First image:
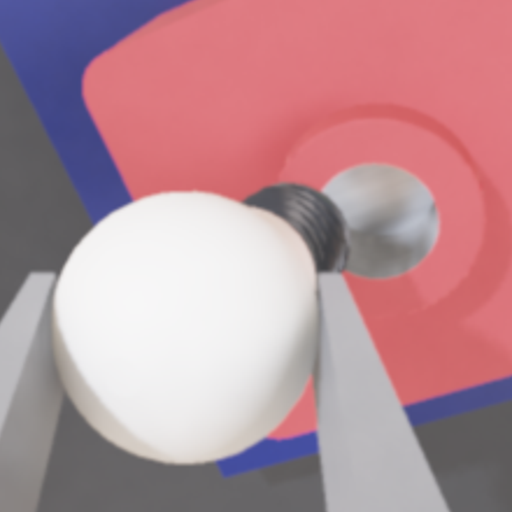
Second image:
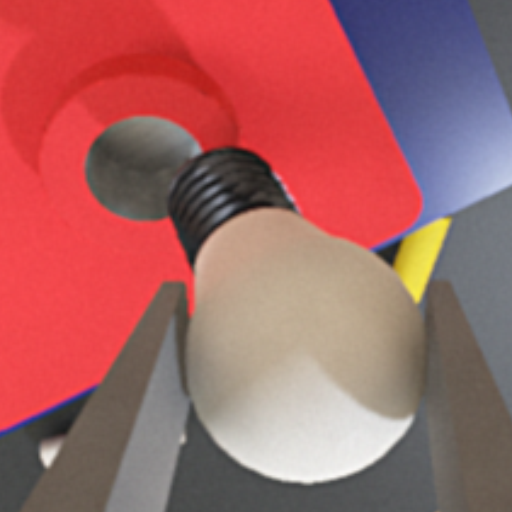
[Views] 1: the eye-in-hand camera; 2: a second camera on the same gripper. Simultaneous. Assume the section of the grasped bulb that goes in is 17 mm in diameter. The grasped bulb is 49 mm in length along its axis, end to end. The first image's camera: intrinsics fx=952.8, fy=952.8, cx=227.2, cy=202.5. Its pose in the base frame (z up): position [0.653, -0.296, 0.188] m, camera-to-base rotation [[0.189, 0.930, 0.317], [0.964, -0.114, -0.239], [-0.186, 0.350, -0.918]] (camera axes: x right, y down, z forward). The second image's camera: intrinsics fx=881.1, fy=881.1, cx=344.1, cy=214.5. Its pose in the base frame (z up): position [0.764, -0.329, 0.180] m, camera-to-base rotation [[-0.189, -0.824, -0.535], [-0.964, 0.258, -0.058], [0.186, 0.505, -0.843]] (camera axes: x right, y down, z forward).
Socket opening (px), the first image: (375, 222)
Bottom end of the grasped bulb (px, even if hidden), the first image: (294, 237)
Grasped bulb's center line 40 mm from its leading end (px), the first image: (166, 341)
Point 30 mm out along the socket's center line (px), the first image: (364, 317)
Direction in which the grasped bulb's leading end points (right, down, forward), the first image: [0.39, -0.23, 0.89]
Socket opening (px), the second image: (145, 171)
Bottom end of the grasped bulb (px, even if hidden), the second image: (220, 192)
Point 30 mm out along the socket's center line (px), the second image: (144, 283)
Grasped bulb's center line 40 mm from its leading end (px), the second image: (322, 383)
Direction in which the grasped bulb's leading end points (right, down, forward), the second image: [-0.39, -0.56, 0.73]
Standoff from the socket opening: 8 mm
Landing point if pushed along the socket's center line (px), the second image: (217, 166)
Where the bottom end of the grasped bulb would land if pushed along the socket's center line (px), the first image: (301, 216)
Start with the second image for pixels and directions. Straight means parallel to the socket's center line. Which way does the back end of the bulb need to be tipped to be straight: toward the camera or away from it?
The back end needs to be tipped toward the camera.
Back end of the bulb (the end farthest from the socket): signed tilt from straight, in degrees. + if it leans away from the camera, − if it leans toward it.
5°
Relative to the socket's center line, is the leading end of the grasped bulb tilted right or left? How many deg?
Left, 13°
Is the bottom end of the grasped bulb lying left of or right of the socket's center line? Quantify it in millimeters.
Right, 11 mm
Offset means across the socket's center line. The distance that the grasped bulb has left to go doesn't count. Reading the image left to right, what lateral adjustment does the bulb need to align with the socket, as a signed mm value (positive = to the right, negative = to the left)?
-11 mm
